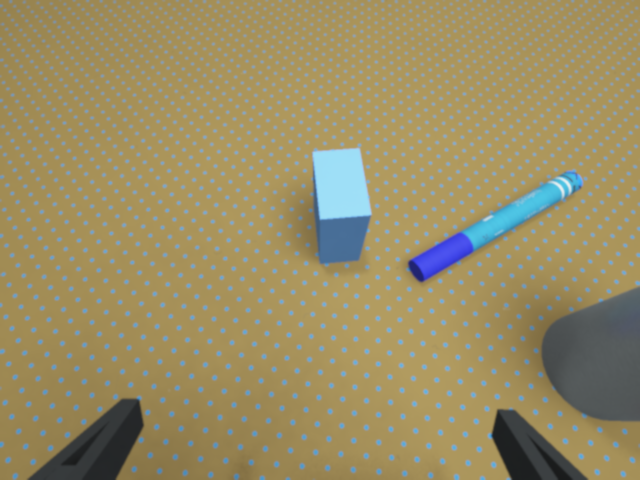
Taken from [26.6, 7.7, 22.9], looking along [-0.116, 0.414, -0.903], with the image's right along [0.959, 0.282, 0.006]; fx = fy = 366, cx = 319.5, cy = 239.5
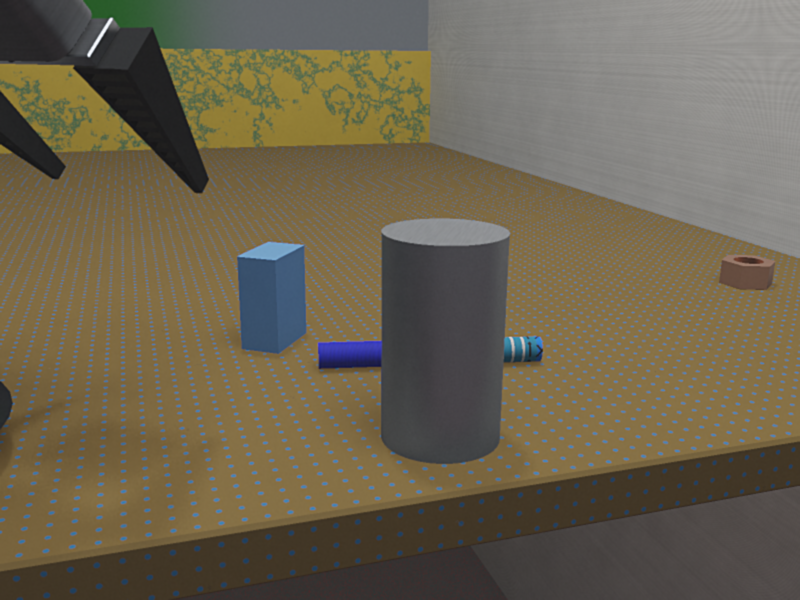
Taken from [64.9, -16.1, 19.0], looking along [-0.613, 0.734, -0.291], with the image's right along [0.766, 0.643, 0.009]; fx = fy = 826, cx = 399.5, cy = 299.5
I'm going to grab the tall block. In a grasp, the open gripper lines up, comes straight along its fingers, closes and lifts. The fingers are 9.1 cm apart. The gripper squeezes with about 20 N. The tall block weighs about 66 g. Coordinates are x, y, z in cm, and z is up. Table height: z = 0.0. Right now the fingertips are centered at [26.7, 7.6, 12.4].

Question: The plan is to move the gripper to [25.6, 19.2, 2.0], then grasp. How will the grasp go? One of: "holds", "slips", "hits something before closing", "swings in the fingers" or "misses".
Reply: holds
